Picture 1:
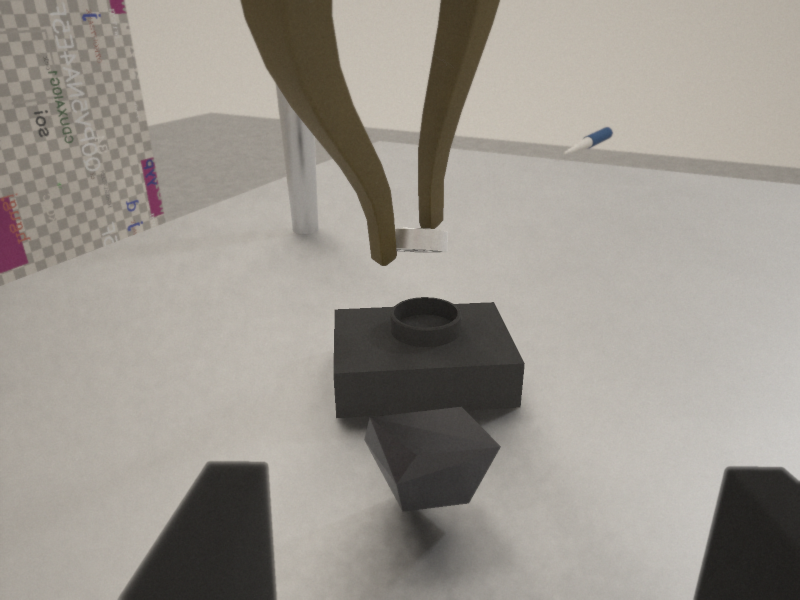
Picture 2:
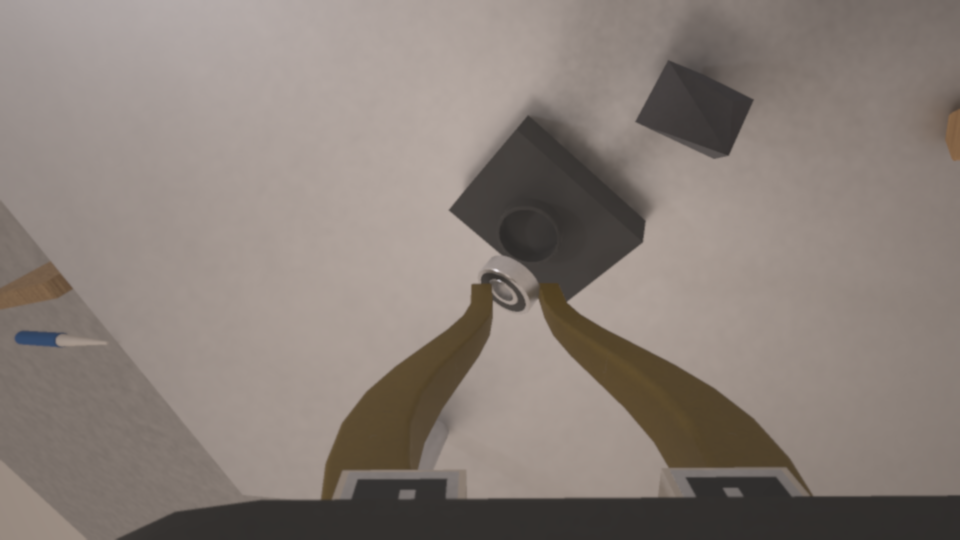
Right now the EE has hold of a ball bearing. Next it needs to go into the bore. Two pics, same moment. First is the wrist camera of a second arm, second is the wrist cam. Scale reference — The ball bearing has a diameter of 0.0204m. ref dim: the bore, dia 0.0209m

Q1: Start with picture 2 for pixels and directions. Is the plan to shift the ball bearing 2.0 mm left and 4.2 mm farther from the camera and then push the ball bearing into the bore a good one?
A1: No. That move goes the wrong way. Tilt the ball bearing's back end 12° right and 22° closer to the camera, pivoting on its leading end. Move the ball bearing 2.0 mm left and 4.2 mm closer to the camera. Then push it straight in.
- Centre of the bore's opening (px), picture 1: [425, 312]
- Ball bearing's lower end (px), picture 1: [415, 250]
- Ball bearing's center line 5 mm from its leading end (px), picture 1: [415, 235]
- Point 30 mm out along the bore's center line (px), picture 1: [426, 225]
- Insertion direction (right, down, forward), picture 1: [0.01, 0.90, 0.44]
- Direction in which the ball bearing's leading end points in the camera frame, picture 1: [-0.04, 1.00, 0.03]
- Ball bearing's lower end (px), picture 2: [513, 279]
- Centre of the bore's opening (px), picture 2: [527, 236]
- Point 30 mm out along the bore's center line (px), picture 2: [504, 283]
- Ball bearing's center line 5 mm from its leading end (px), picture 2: [505, 289]
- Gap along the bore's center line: 20.4 mm
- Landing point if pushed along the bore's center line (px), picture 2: [528, 248]
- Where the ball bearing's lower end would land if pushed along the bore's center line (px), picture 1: [415, 307]
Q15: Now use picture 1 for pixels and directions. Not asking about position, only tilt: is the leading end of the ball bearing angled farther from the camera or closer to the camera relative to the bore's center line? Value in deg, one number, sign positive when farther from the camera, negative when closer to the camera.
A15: -25
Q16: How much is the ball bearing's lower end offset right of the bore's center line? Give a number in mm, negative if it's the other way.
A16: -3.5
